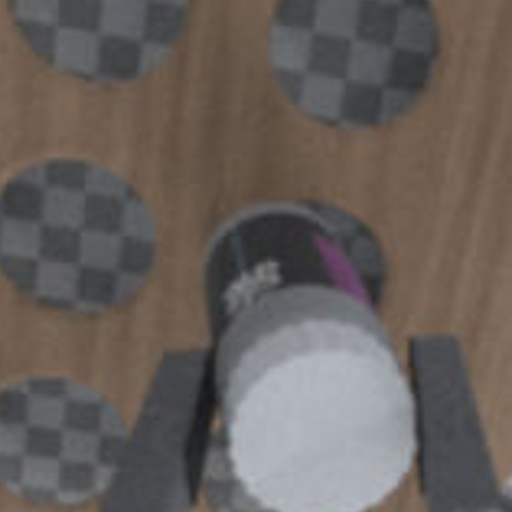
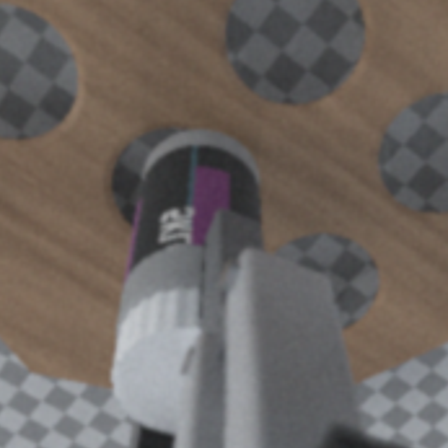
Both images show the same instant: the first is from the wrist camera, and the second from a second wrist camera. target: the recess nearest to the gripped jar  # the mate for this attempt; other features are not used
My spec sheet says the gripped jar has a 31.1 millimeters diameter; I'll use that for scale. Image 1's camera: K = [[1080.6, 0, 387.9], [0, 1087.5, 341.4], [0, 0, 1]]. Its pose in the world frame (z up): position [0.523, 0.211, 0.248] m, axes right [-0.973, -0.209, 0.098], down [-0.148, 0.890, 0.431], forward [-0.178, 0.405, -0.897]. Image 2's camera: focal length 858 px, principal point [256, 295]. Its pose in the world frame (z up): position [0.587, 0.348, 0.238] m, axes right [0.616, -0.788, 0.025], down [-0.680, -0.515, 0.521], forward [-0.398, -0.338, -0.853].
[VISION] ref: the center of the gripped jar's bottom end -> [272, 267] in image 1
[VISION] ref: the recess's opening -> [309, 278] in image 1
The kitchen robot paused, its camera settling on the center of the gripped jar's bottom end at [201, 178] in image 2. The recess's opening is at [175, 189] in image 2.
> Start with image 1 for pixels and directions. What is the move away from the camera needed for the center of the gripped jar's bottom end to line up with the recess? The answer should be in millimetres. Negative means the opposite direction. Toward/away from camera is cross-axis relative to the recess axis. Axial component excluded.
+4.6

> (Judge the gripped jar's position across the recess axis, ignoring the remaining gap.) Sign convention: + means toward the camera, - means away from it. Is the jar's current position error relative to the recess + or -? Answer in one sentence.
The error is +.

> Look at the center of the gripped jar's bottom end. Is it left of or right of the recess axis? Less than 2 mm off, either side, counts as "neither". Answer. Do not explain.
Left

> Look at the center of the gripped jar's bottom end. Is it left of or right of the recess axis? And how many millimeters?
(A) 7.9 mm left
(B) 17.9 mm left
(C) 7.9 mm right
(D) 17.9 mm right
A

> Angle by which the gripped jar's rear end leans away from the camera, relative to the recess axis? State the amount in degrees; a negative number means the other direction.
-2

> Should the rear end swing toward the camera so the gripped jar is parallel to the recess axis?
No
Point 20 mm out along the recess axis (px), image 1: [312, 314]
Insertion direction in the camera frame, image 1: [-0.10, -0.43, 0.90]
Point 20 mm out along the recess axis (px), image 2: [171, 222]
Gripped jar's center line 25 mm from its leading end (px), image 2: [198, 230]
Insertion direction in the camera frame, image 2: [-0.02, -0.52, 0.85]
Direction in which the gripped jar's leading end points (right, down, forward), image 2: [-0.02, -0.61, 0.79]
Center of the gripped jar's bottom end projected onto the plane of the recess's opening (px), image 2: [202, 172]
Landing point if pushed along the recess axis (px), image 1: [272, 260]

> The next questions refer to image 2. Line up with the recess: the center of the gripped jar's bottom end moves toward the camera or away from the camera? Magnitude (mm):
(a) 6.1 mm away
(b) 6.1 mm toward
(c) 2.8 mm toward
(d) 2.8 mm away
a

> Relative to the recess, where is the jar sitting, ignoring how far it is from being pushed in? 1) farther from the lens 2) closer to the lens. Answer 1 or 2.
2
